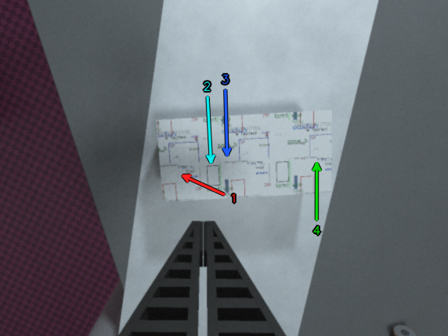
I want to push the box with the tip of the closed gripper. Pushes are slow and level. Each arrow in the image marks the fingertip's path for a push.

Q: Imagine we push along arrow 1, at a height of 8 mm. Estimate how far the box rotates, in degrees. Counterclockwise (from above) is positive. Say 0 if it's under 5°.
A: -11
